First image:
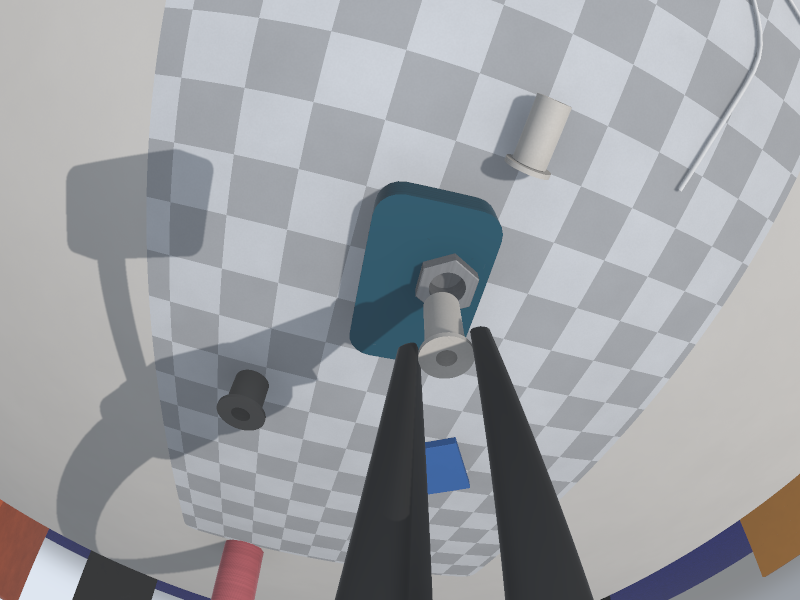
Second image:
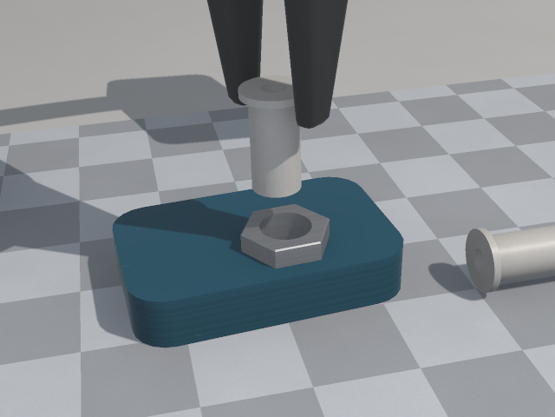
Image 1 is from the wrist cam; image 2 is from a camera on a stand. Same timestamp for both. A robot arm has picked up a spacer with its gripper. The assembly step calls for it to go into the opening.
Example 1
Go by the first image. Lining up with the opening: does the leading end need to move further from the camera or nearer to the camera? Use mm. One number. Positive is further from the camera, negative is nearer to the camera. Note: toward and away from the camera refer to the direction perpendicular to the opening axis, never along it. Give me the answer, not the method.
-0.3

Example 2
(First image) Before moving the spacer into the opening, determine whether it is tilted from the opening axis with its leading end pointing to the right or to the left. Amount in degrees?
0°

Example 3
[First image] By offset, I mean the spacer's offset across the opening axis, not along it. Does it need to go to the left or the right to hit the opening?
right

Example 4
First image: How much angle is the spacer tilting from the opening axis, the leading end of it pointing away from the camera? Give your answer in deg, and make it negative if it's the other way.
0
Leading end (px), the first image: [441, 307]
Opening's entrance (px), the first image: [447, 288]
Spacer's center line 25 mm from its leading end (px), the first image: [445, 351]
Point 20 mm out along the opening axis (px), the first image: [451, 318]
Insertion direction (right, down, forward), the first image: [0.02, -0.57, 0.82]
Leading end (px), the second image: [276, 185]
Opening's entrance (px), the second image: [285, 225]
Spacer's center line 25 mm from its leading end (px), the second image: [274, 100]
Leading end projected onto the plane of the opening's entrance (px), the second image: [277, 221]
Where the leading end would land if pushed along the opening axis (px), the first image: [439, 290]
